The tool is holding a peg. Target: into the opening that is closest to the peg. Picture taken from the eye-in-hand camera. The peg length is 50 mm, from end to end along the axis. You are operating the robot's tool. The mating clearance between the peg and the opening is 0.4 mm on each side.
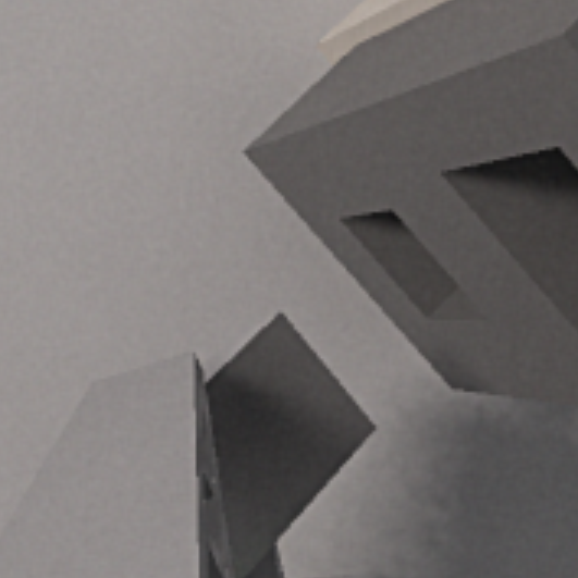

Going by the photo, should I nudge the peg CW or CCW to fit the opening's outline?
Nudge it 6° CW.
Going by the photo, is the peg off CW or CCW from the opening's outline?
It's off 6° CCW.
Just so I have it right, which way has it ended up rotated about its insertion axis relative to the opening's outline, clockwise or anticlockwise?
Anticlockwise
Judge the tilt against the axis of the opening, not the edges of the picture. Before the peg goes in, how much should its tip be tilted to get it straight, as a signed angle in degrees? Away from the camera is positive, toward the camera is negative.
-22°
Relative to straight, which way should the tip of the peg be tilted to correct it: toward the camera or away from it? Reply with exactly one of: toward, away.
toward
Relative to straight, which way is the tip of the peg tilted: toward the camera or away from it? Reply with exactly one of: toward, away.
away
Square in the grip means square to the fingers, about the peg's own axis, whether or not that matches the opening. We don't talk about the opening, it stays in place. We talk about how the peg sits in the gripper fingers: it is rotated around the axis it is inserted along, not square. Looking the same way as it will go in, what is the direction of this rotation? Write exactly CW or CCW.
CCW
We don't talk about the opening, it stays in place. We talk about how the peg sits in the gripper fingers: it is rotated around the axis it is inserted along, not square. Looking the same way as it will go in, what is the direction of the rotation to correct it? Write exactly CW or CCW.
CW
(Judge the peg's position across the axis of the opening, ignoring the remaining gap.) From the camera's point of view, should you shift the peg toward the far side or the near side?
The far side
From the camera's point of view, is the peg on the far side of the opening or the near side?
The near side
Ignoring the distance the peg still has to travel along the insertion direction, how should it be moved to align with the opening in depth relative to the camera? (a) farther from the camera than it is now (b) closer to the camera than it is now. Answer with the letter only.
a
